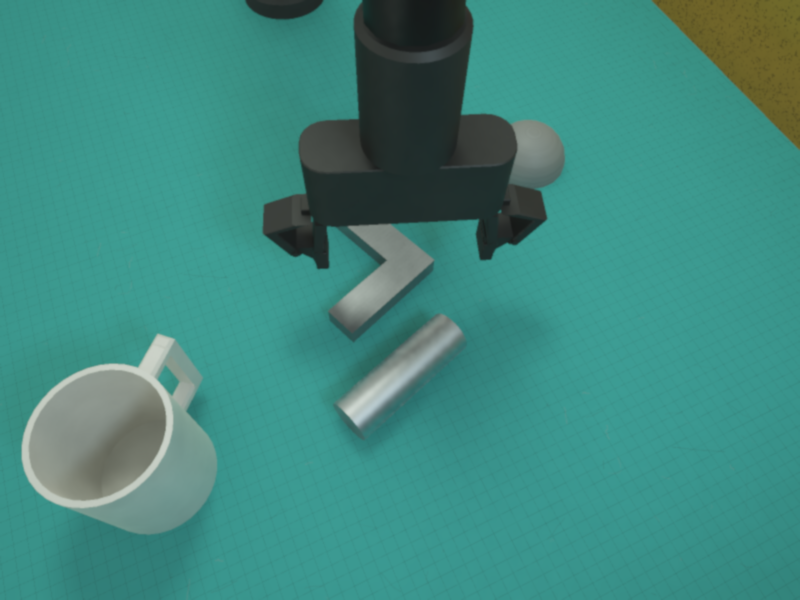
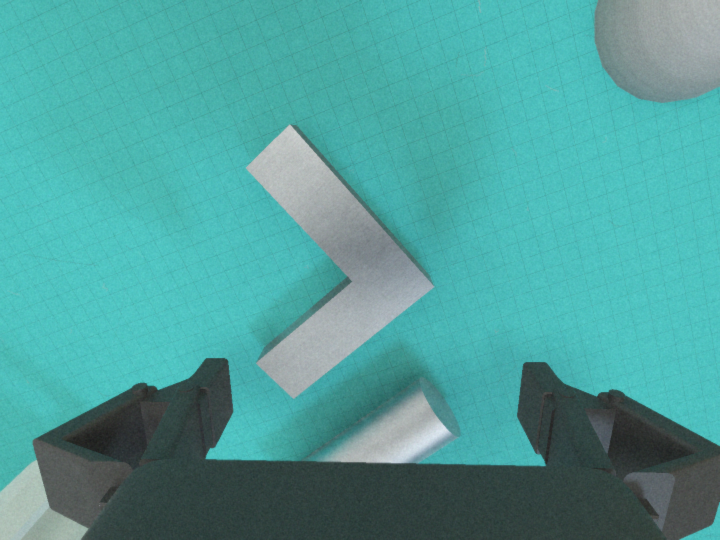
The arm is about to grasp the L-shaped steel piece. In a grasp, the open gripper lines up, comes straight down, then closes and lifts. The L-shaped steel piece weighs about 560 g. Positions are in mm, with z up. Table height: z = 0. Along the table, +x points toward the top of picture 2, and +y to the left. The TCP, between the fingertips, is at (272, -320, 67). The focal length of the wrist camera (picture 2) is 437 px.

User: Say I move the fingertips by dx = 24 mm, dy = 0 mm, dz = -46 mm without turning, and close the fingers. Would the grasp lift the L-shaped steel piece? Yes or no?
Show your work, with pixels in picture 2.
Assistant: Open fingertips: (258, 284) and (492, 285)
Their height above the table: 21 mm
Way in: clear.
Between the pads: nothing. They close 4 mm short of it.
Answer: No
